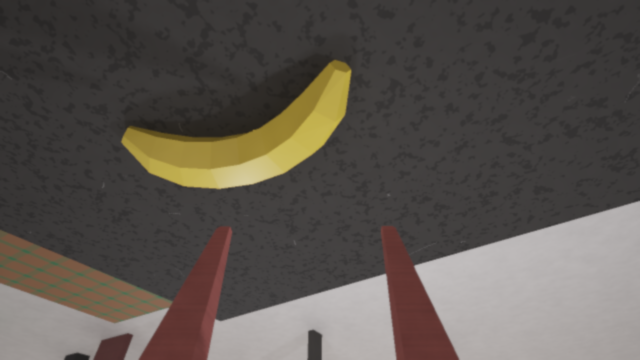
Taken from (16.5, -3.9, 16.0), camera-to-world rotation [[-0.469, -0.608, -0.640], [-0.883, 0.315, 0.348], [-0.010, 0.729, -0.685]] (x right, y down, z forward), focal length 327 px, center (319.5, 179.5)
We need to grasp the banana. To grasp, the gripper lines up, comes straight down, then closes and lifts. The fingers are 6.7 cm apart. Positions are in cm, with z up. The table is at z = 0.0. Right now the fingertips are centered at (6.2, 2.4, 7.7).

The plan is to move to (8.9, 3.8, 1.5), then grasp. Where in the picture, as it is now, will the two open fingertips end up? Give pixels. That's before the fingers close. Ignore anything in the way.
(200, 115) and (325, 114)

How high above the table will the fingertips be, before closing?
1.5 cm

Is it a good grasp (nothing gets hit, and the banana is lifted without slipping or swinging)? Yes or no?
No

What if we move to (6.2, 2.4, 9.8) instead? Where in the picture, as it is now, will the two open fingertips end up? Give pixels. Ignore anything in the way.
(220, 272) and (387, 272)

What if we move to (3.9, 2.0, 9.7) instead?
(261, 291) and (412, 291)

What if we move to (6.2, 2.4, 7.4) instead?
(232, 224) and (380, 224)

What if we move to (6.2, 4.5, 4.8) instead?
(209, 194) and (336, 193)
